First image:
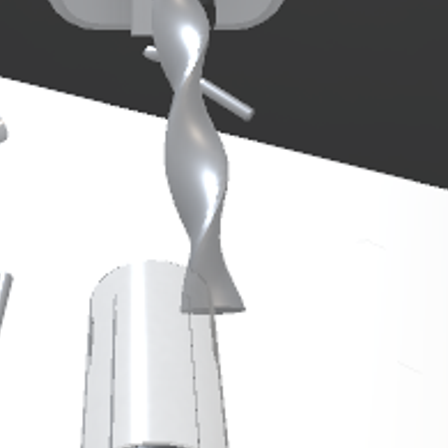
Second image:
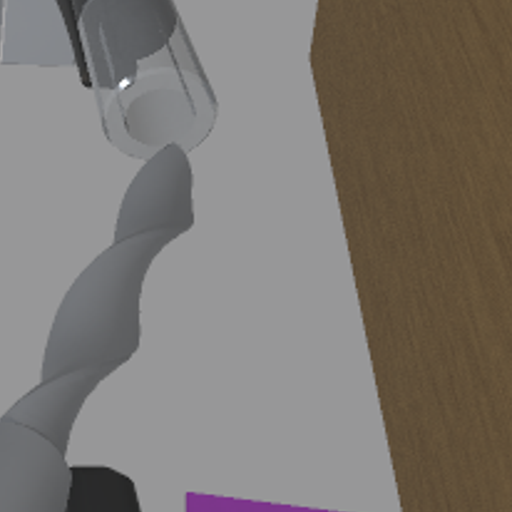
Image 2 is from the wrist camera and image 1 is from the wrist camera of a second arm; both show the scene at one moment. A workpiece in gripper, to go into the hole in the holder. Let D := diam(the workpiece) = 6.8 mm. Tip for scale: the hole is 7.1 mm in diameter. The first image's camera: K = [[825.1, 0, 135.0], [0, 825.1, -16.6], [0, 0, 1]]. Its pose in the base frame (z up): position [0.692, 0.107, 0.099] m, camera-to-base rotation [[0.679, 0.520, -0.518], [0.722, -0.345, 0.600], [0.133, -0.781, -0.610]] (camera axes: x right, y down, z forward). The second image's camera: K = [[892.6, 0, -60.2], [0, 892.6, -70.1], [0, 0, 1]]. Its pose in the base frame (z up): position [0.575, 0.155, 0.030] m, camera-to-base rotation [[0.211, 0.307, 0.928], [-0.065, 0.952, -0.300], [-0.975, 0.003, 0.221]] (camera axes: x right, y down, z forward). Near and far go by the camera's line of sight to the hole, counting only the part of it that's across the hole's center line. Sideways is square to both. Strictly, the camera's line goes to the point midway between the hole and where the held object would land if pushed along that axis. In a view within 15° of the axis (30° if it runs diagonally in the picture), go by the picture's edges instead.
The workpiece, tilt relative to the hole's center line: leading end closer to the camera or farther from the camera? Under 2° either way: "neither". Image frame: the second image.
Farther
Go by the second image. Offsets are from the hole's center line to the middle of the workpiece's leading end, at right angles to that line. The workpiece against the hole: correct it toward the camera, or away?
toward the camera
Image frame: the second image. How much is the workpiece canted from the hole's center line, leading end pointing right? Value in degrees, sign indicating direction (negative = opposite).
+25
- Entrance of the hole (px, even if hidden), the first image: (151, 302)
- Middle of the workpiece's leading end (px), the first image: (213, 310)
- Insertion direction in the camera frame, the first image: [0.00, 0.45, -0.89]
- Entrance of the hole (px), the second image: (160, 117)
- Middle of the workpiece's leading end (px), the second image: (177, 172)
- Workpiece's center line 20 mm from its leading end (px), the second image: (111, 299)
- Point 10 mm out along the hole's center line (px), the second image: (183, 188)
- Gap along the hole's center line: 0.11 cm
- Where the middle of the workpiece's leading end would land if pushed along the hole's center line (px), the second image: (174, 165)
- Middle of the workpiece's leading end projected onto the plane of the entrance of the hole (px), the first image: (214, 320)
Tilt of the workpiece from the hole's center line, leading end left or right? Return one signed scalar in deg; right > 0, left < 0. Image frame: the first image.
+2
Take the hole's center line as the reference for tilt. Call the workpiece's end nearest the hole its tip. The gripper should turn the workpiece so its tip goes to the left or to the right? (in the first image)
So the tip goes to the left.
